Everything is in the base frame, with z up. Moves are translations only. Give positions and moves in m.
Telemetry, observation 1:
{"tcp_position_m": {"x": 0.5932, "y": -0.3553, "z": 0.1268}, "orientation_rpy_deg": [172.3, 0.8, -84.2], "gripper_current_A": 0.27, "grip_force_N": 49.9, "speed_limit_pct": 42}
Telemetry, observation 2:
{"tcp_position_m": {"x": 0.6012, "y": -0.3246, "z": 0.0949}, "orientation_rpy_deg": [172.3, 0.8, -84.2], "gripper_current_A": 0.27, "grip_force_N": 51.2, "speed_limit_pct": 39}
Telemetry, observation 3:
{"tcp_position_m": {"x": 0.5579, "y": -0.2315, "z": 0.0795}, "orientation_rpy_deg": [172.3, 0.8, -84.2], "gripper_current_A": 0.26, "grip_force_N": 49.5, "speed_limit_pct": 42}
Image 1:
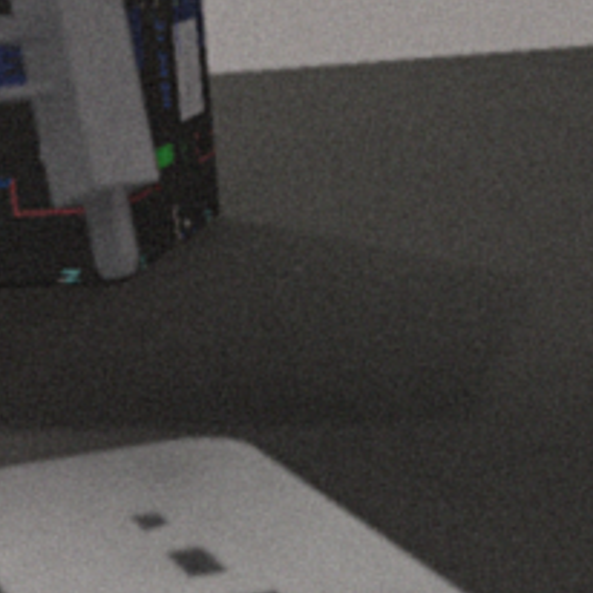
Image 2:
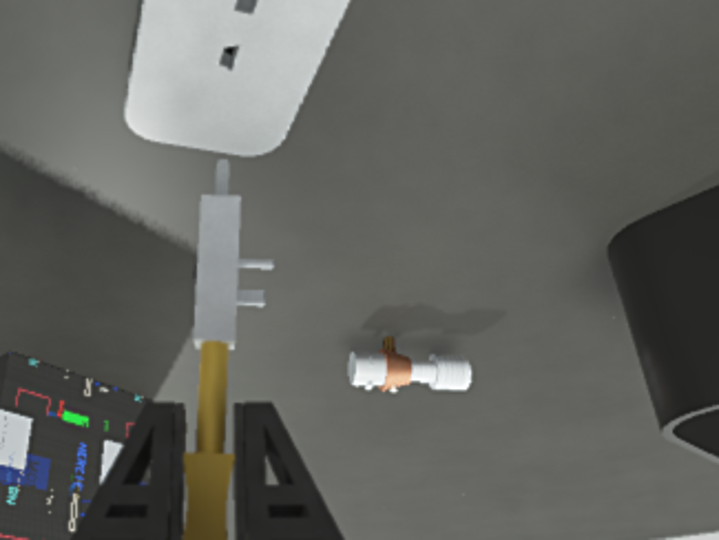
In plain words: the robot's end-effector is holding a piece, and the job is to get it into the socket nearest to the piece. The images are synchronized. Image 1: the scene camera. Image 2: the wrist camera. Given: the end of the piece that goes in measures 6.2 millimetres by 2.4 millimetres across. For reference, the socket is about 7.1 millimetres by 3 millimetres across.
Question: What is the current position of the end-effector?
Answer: {"x": 0.5579, "y": -0.2315, "z": 0.0795}
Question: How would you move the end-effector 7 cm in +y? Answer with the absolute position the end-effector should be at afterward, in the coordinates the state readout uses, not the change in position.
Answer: {"x": 0.5579, "y": -0.1615, "z": 0.0795}
